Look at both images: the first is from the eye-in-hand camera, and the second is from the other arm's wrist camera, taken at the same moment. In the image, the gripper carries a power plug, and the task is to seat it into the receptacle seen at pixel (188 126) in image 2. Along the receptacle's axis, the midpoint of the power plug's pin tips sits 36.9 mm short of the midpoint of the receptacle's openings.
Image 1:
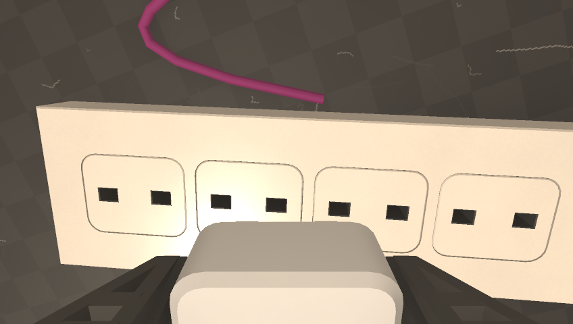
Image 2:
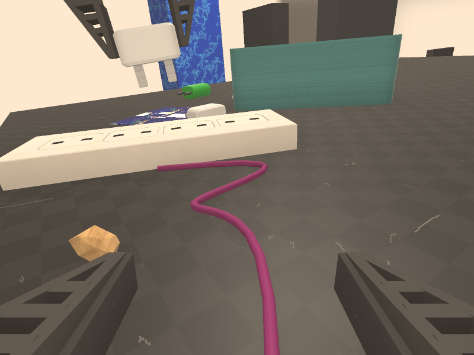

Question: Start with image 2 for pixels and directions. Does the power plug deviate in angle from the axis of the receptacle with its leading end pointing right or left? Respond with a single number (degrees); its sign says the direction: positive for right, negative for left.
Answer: 5

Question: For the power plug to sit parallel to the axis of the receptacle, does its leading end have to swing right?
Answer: No

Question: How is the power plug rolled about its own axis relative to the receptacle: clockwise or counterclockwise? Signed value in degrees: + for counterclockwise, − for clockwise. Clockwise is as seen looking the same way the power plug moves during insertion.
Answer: 2

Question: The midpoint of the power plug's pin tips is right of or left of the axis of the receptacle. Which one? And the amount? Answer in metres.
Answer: Left, 0.018 m

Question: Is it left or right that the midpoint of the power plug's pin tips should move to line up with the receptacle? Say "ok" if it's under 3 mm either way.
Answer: Right

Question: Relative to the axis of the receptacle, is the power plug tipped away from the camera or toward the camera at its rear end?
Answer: Away

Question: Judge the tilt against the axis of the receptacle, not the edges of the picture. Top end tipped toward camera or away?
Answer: away

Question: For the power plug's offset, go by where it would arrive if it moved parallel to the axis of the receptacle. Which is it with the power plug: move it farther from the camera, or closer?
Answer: Move it farther from the camera, 9 mm.
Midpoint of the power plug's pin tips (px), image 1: x=286, y=226
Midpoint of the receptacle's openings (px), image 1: x=248, y=203
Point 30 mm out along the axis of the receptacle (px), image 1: x=230, y=239
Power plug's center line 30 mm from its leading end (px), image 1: x=286, y=298
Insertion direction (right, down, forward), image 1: [0.09, -0.26, 0.96]
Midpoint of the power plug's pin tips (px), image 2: x=158, y=84
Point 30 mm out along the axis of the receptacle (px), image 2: x=183, y=90
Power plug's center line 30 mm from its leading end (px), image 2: x=147, y=40
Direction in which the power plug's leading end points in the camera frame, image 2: [0.17, 0.91, 0.39]
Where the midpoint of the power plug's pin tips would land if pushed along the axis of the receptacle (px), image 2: x=167, y=131
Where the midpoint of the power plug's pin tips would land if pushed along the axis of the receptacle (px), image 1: x=294, y=184

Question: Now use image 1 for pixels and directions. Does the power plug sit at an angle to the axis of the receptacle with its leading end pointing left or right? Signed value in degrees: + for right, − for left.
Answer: -5

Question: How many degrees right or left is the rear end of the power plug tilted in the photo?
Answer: 5° right.
